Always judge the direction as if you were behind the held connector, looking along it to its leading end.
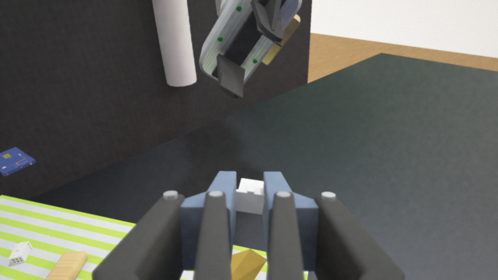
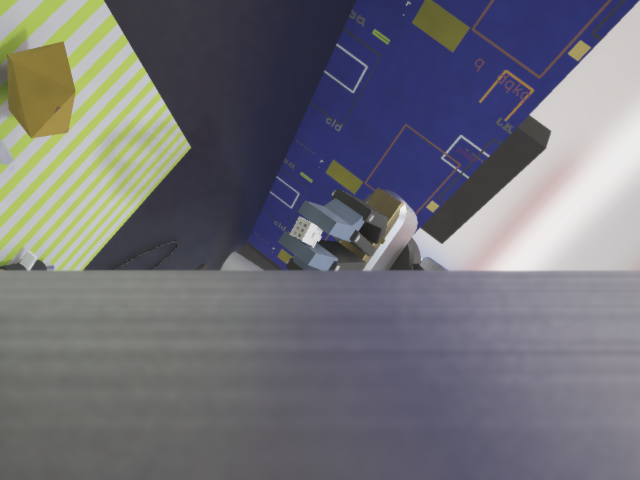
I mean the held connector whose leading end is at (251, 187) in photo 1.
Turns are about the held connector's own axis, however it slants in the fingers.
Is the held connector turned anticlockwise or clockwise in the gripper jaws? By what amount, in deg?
Clockwise, 7°
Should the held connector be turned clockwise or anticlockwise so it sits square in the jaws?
Anticlockwise
